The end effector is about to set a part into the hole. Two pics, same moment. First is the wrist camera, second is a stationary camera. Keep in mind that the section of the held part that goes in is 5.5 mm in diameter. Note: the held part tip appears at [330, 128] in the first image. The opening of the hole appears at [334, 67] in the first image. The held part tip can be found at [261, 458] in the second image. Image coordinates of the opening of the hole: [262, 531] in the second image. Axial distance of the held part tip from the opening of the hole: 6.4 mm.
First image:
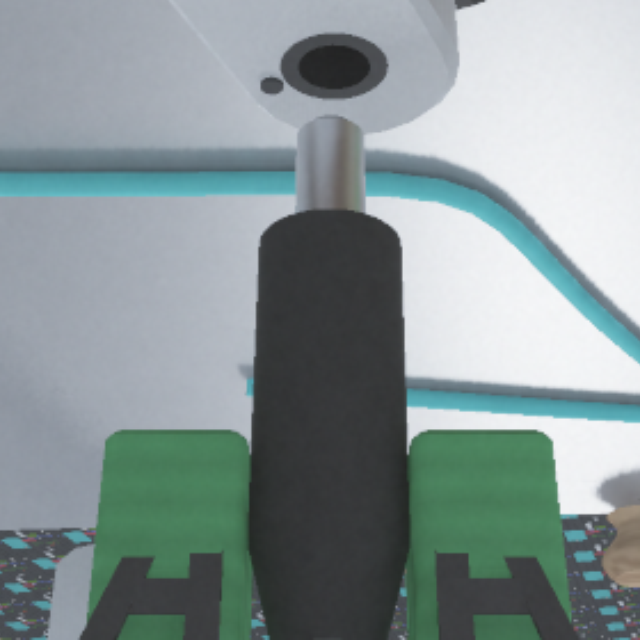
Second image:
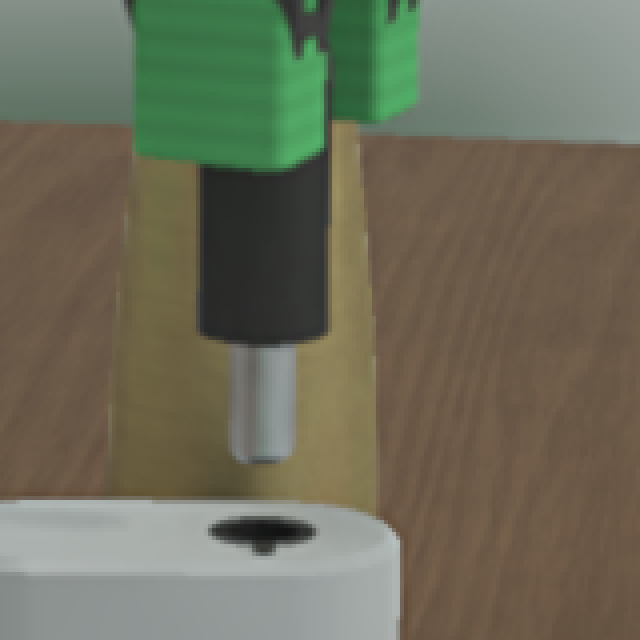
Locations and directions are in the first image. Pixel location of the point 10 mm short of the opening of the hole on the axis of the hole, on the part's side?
[334, 165]

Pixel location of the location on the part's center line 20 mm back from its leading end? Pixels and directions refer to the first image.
[329, 353]

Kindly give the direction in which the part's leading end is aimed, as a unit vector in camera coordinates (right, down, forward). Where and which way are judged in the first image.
[0.00, -0.80, 0.60]

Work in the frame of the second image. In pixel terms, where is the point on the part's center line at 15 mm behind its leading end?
[263, 282]

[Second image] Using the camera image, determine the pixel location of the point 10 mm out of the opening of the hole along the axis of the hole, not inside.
[264, 416]

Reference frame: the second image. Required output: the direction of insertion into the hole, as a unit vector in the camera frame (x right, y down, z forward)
[-0.01, 0.96, 0.28]

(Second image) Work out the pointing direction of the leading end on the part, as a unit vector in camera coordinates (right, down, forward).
[-0.01, 0.96, 0.28]

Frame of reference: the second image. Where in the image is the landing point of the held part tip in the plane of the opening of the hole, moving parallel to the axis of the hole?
[260, 532]

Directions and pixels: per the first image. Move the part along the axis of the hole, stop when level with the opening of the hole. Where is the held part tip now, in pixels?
[330, 66]

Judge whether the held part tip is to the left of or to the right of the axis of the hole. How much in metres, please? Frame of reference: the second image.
0.000 m

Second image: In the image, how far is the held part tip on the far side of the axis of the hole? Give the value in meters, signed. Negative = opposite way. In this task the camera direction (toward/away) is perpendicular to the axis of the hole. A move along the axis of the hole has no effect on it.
0.000

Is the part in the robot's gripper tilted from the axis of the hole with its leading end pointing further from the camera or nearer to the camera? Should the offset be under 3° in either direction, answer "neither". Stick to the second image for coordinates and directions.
neither
